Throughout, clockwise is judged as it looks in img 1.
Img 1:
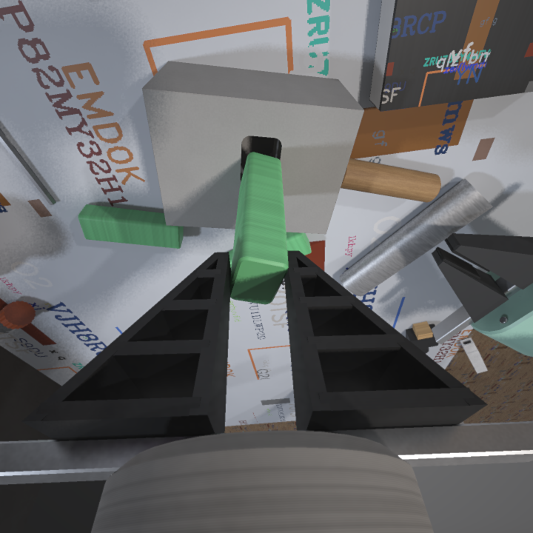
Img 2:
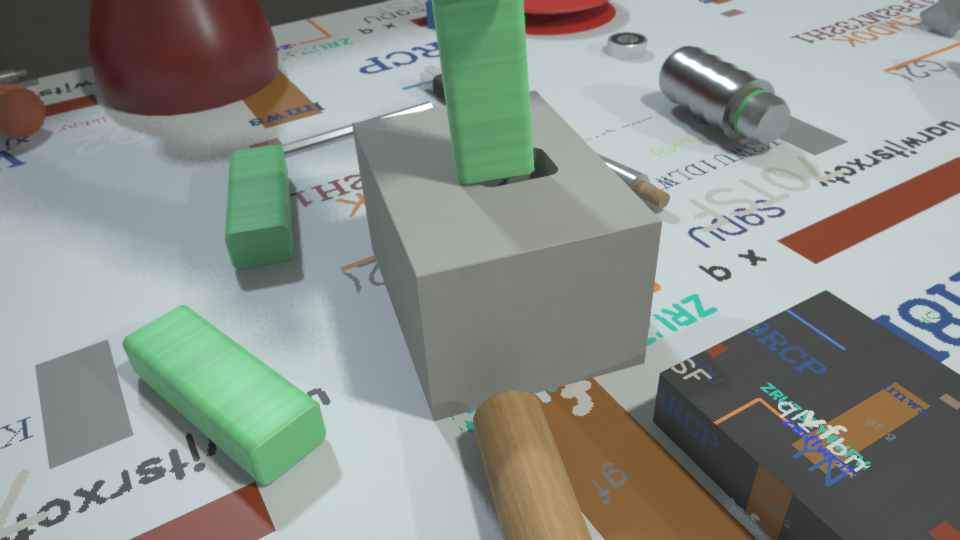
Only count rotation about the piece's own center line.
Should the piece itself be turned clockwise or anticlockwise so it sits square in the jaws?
Anticlockwise
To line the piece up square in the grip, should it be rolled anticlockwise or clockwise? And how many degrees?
15° anticlockwise
